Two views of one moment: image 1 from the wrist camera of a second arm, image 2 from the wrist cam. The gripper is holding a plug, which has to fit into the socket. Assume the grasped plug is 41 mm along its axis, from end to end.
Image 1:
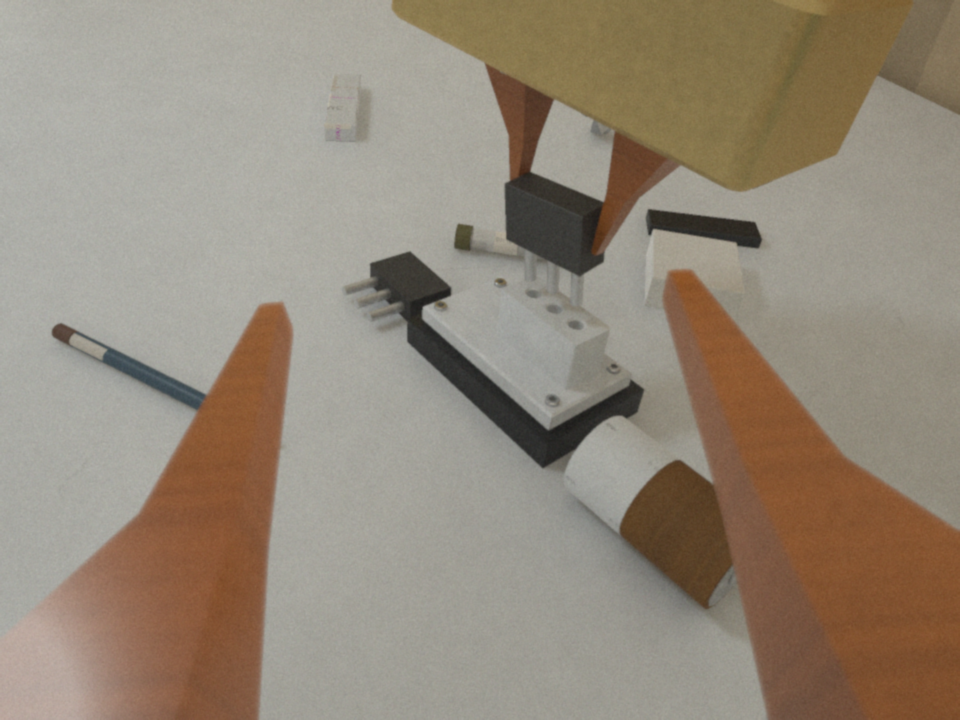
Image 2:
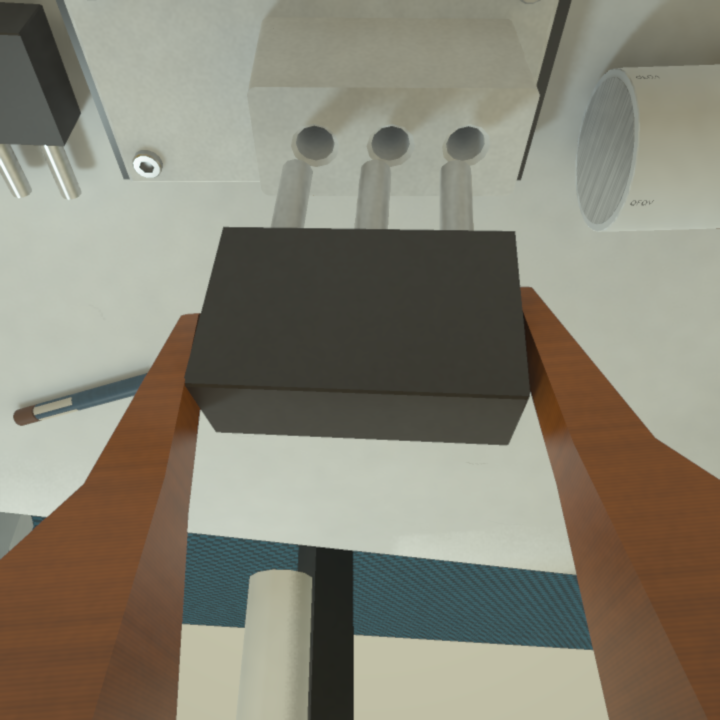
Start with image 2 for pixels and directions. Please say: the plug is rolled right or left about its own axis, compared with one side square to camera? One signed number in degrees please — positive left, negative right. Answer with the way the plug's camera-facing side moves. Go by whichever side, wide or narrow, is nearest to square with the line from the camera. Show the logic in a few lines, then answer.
Across its leading end, its midline runs from (283, 171) to (470, 172)
Square to the camera, that would run from (282, 164) to (468, 179)
So it's rolled about 5° left
Final answer: 5
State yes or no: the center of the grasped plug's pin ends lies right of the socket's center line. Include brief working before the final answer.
Leading end at (375, 172), socket at (390, 146)
Gap along the axis ≈ 6.7 mm
Pushed straight in, it lands at (374, 146)
Its miss has a component of 16.2 px left
Scale that way ≈ 6.31 px/mm
Offset = 16.2 / 6.31 = 2.6 mm
Final answer: No
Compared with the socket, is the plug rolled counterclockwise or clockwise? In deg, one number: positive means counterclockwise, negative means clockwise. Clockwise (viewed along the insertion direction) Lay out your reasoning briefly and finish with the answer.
Across its leading end, its midline runs from (283, 171) to (470, 172)
Matched to the socket, that would run from (282, 167) to (469, 177)
So it's rolled about 4° counterclockwise
Final answer: 4
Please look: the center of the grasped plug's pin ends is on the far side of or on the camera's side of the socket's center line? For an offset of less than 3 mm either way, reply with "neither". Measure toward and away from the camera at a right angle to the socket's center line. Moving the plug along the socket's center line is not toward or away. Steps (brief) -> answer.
Image 2: leading end at (375, 172), socket at (390, 146)
Image 1: leading end at (552, 290), socket at (554, 307)
Let g be the gap along the axis, d the offset away from image 2's camera, and s the offset to the right in image 2
s ≈ -2.6 mm
In image 2 it looks 3.4 mm out along the axis: 0.55 g + 0.83 d + 0.02 s = 3.4
In image 1 it looks 6.5 mm out along the axis: 0.82 g - 0.47 d - 0.33 s = 6.5
Solving: g = 6.7 mm, d = -0.3 mm
Final answer: neither
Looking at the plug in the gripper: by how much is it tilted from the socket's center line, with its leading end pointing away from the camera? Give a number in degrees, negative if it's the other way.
-5
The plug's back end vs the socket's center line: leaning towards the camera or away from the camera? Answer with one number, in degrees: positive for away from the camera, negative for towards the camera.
5
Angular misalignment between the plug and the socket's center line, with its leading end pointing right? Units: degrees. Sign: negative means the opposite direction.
5
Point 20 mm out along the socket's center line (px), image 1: (562, 264)
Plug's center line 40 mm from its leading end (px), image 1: (554, 195)
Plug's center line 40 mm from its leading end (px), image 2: (356, 410)
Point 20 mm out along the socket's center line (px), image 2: (397, 231)
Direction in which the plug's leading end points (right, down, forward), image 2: [0.07, -0.86, 0.51]
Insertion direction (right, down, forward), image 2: [-0.01, -0.81, 0.59]
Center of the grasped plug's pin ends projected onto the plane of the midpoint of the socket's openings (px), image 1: (550, 304)
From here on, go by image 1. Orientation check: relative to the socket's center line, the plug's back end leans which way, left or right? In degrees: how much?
Left, 7°
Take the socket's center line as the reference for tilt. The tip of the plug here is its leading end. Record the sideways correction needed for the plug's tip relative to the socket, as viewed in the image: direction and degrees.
Left, 7°
